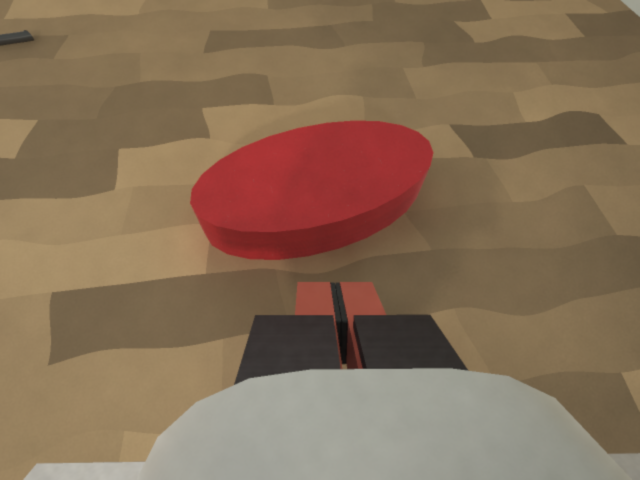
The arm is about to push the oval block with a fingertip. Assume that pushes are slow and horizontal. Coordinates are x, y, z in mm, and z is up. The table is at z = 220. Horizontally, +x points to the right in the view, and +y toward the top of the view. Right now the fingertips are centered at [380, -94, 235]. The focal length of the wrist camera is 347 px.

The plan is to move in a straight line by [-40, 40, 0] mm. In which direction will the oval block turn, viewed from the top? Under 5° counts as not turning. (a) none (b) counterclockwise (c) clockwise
c

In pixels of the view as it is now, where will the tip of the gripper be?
[242, 214]
